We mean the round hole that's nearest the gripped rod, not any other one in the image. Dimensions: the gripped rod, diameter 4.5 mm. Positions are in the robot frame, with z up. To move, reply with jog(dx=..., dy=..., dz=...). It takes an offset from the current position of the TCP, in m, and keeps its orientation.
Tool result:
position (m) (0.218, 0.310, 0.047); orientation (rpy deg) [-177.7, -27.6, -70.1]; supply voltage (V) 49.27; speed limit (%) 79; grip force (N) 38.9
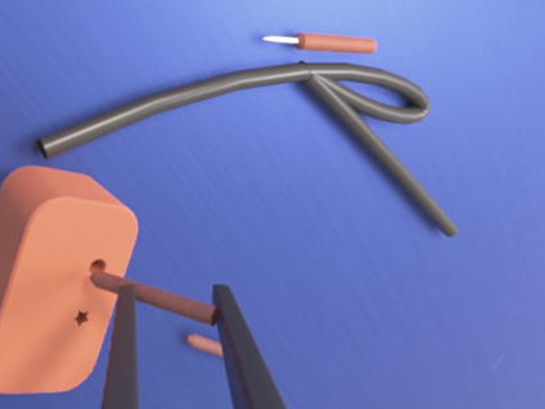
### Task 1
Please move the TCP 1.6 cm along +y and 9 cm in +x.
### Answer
jog(dx=0.090, dy=0.016, dz=0.000)
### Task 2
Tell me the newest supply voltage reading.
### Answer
49.27 V
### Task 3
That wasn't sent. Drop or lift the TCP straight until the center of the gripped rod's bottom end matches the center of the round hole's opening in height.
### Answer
jog(dx=0.000, dy=0.000, dz=-0.003)
